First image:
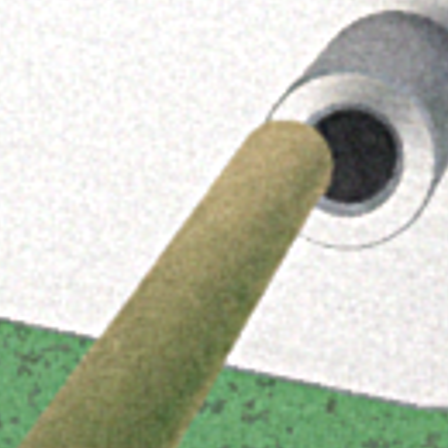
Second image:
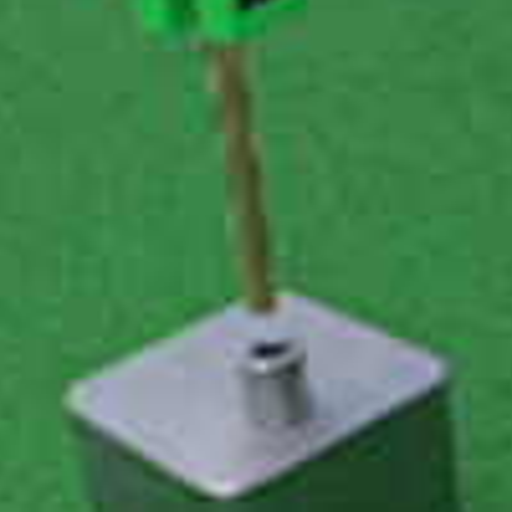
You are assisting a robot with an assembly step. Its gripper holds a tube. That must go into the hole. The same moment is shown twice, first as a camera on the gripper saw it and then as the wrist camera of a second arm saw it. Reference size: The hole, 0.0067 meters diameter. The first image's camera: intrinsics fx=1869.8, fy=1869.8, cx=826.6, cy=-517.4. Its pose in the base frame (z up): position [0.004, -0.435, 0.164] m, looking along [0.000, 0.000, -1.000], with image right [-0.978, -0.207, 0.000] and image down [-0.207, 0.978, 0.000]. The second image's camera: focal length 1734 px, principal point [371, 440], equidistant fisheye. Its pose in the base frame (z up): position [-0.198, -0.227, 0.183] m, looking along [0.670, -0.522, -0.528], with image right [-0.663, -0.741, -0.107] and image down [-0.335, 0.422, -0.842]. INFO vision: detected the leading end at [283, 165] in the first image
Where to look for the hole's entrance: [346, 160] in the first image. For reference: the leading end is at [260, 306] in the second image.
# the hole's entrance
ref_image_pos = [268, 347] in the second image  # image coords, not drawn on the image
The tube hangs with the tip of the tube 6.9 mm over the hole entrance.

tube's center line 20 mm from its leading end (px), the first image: [190, 308]
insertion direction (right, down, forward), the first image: [0.00, 0.00, 1.00]
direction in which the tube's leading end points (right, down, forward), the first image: [-0.04, -0.03, 1.00]
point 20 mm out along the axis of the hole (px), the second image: [253, 247]
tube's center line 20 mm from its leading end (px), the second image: [246, 206]
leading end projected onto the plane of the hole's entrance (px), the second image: [266, 339]
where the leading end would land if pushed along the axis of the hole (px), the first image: [312, 129]

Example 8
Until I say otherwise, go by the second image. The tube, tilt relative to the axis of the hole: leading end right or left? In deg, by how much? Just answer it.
left, 0.5 deg

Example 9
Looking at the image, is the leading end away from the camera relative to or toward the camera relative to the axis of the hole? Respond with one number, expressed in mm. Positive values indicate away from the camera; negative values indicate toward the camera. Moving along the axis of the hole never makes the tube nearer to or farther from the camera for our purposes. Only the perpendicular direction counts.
3.2

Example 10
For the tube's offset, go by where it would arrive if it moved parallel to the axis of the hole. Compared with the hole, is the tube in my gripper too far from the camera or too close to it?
It's too far from the camera.

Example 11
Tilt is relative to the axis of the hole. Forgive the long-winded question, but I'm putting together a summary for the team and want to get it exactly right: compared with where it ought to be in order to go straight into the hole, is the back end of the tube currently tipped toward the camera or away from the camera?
Toward

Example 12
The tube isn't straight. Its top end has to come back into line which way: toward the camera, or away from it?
away

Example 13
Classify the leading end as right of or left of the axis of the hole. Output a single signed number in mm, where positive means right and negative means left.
-0.3
